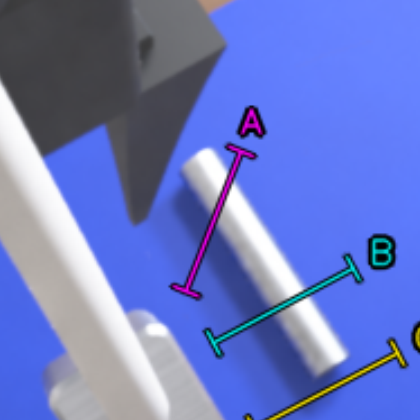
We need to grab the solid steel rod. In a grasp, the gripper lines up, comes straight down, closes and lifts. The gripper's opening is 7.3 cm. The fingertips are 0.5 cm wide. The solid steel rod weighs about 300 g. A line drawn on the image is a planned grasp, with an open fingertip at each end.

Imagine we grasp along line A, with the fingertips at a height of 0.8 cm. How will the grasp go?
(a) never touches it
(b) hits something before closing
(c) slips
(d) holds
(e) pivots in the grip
e
